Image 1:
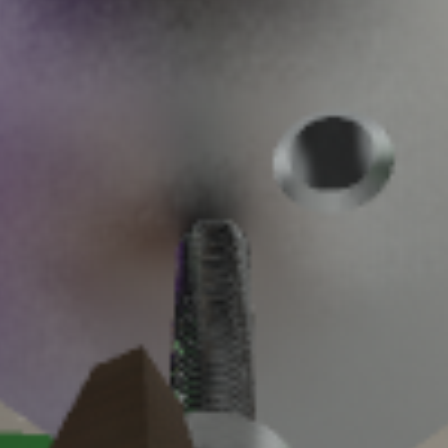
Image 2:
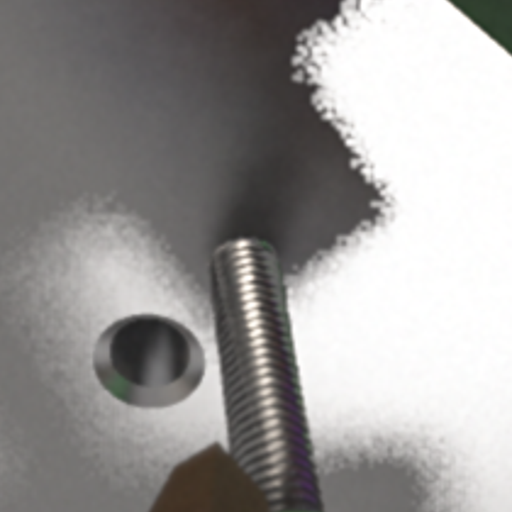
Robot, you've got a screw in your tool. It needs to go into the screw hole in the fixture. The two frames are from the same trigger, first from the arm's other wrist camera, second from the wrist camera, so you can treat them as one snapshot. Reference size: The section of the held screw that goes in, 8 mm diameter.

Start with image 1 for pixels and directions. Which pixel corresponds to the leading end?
[214, 249]
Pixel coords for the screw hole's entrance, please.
[334, 162]
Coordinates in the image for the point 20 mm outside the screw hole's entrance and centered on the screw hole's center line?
[359, 267]
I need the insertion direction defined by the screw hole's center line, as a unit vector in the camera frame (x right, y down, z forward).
[-0.04, -0.72, 0.70]
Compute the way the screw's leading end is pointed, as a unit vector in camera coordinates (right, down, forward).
[0.01, -0.64, 0.77]
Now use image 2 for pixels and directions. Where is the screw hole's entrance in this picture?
[149, 362]
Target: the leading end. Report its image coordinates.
[244, 267]
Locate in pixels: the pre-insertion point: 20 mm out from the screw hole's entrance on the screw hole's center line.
[142, 475]
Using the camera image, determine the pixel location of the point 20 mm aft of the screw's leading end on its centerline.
[262, 393]
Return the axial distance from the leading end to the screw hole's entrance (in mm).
1
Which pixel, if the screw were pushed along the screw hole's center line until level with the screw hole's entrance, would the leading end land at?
[244, 264]
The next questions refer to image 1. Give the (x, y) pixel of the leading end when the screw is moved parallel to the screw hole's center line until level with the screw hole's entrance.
[213, 246]
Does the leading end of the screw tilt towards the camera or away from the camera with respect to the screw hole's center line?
Away
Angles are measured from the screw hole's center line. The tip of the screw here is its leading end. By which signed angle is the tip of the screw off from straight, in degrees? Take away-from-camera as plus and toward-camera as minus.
+7°
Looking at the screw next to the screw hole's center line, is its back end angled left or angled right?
Left
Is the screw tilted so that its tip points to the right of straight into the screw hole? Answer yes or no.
yes
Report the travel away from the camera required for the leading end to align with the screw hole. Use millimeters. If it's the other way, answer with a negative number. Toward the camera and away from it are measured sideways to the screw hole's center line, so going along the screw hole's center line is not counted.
-8
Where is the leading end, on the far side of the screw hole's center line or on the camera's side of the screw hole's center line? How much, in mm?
8 mm to the far side
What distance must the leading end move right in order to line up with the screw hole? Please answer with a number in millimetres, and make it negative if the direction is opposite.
14
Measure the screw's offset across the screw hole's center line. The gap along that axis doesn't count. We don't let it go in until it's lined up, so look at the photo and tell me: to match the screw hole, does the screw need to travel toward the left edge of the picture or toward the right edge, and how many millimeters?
Toward the right edge, 14 mm
